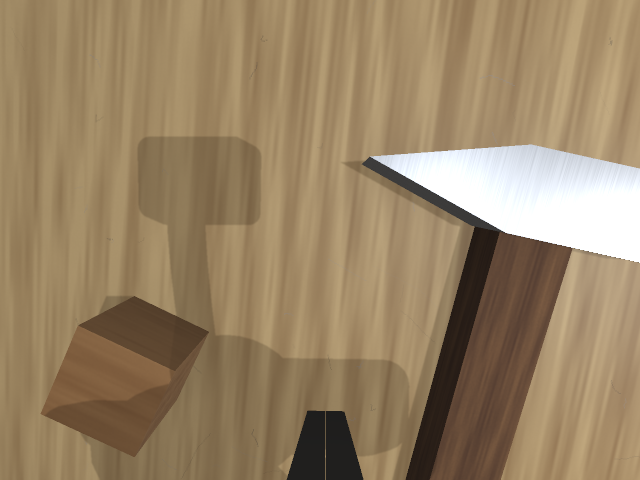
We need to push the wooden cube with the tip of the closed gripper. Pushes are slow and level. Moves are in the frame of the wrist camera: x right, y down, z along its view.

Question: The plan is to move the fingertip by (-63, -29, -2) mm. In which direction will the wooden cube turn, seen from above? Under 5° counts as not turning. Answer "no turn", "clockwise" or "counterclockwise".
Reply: counterclockwise
